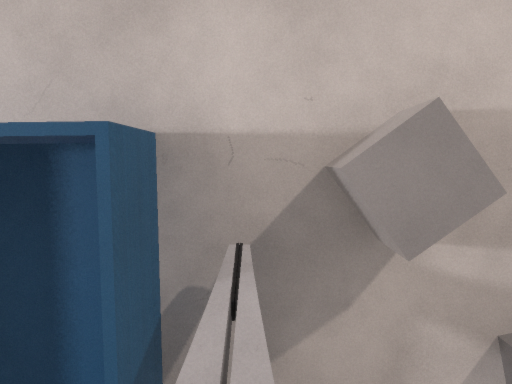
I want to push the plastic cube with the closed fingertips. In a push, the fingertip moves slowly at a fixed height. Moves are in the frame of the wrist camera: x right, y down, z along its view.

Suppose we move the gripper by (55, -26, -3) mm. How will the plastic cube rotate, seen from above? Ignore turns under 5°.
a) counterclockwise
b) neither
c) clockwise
b

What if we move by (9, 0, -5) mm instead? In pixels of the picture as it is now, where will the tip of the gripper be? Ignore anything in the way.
(262, 254)

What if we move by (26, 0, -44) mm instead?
(328, 275)

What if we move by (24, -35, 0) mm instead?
(304, 161)
